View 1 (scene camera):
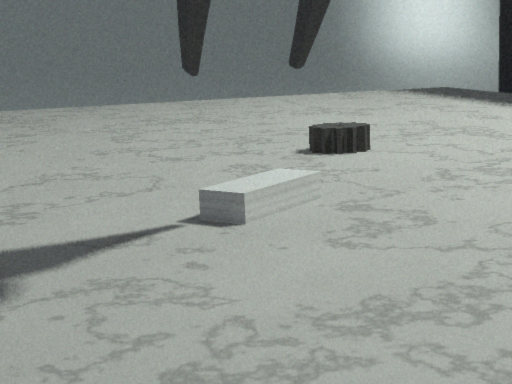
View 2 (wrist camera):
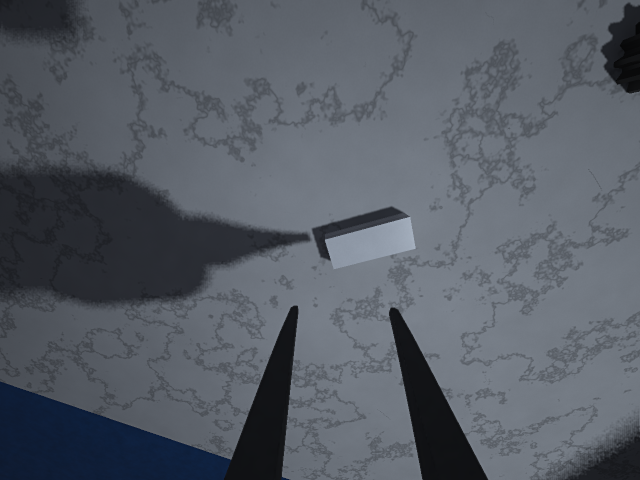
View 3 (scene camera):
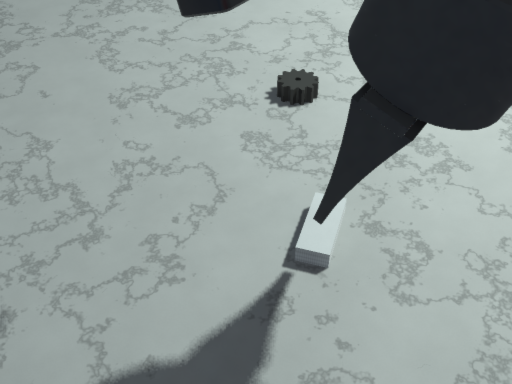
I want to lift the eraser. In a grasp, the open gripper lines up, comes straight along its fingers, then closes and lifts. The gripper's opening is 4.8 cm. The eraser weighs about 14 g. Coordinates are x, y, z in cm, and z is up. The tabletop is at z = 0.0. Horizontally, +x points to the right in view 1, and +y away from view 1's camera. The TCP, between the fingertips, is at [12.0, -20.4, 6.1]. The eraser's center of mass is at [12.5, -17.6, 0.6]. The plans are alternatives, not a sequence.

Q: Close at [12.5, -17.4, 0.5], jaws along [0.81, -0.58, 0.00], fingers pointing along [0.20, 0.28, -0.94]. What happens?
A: It's held firmly, and lifts cleanly.

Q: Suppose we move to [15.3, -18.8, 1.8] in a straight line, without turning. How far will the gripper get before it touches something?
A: All the way

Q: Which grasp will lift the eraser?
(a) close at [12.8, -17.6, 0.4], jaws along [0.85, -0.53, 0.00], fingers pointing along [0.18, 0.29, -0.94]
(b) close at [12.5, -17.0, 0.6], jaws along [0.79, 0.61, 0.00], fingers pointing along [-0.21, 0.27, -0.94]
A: (a)

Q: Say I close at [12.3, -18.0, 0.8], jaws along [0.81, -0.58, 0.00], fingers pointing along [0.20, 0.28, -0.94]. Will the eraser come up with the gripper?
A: Yes.

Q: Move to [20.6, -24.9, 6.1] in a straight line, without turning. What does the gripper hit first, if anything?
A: Nothing

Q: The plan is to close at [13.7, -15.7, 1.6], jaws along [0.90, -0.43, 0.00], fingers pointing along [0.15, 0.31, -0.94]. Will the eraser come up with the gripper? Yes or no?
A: No

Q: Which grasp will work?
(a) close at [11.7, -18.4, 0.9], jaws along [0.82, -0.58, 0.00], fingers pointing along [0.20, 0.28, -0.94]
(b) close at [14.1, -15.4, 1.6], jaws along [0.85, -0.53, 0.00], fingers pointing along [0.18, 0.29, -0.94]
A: (a)

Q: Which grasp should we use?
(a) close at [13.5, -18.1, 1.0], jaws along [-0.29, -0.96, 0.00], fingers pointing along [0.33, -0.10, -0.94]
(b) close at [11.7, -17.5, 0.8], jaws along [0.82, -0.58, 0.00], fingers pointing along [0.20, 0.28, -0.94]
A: (b)

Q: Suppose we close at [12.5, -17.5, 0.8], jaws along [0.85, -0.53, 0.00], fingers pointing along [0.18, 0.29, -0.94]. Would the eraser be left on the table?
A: No.
